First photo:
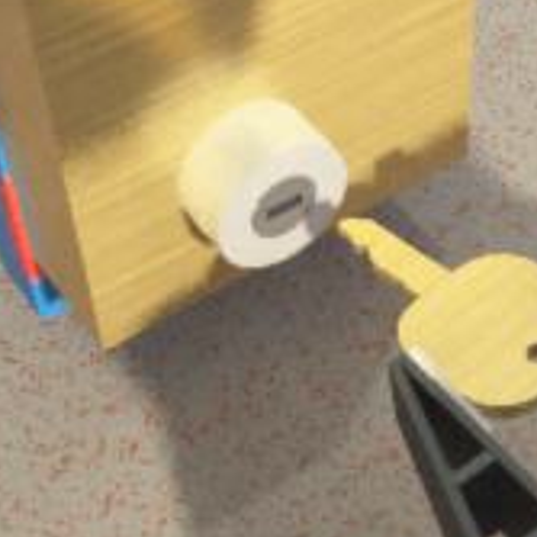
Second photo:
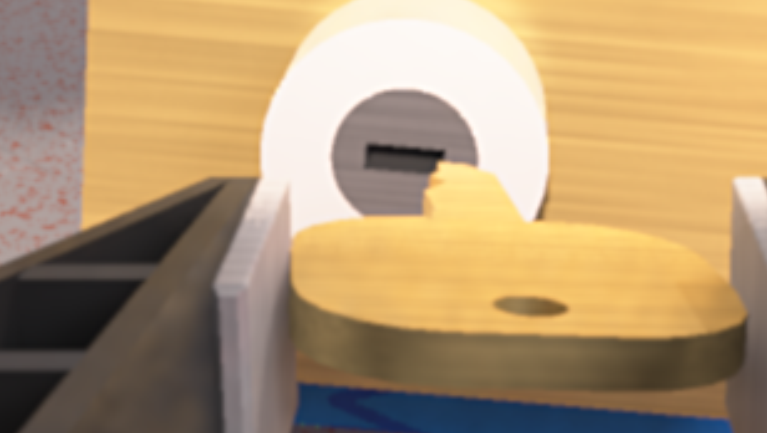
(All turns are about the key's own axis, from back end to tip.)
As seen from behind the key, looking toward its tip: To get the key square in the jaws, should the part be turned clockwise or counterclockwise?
counterclockwise

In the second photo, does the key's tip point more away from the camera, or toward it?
away

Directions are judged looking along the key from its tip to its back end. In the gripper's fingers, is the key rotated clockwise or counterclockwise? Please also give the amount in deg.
counterclockwise, 4°
